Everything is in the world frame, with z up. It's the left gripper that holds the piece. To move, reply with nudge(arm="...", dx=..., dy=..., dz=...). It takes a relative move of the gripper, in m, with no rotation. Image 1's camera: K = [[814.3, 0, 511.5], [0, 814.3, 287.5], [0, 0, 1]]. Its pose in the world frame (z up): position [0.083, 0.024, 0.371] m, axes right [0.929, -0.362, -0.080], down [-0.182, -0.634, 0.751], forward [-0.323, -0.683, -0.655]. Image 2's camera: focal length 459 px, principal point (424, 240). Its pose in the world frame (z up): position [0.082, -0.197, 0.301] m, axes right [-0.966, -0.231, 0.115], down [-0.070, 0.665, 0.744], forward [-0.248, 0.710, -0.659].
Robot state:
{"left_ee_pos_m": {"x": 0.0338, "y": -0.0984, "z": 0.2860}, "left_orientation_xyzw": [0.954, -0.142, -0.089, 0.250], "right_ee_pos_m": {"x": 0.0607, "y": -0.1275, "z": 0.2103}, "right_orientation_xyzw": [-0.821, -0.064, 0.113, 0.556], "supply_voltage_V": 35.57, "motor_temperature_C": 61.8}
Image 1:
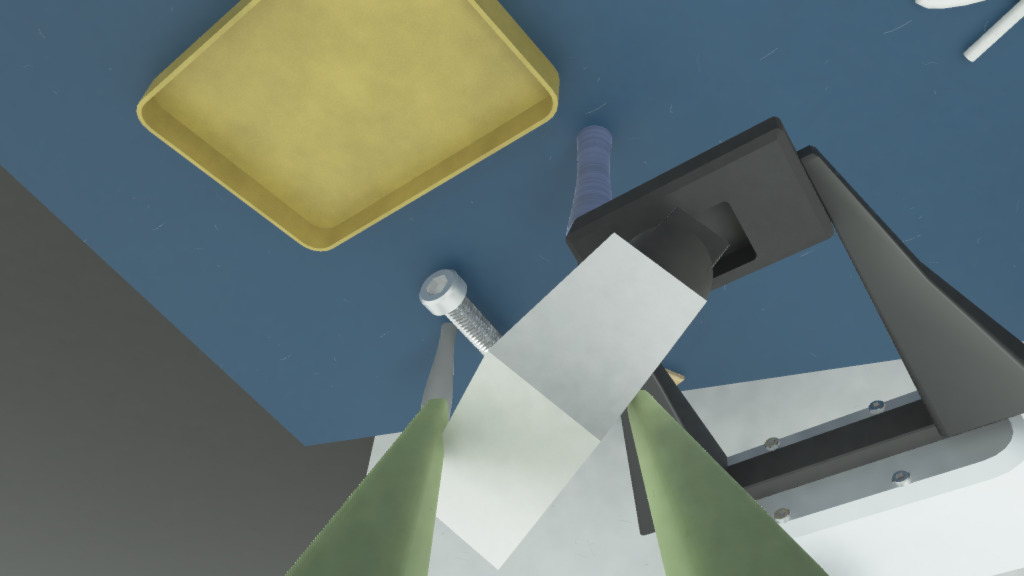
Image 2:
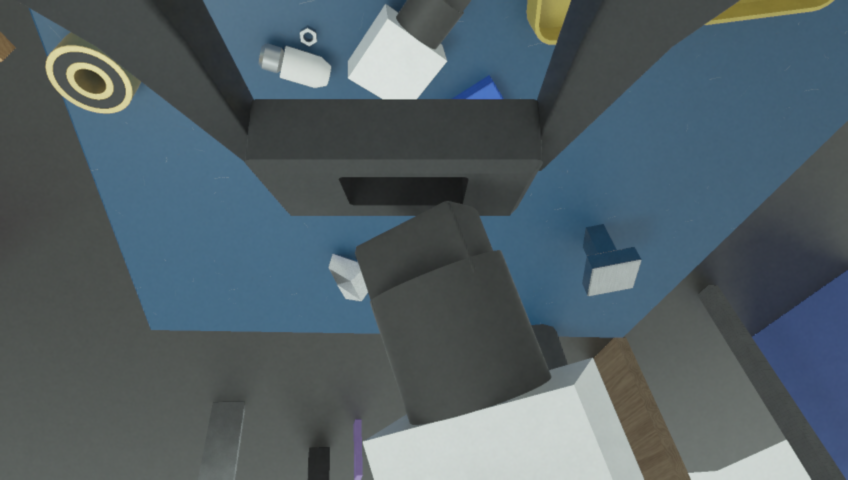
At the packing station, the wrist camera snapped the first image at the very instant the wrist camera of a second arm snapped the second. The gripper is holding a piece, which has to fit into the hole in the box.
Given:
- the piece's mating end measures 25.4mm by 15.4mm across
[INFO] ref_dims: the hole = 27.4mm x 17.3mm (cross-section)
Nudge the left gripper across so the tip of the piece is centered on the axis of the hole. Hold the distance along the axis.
nudge(arm="left", dx=0.0028, dy=-0.0014, dz=0.0007)
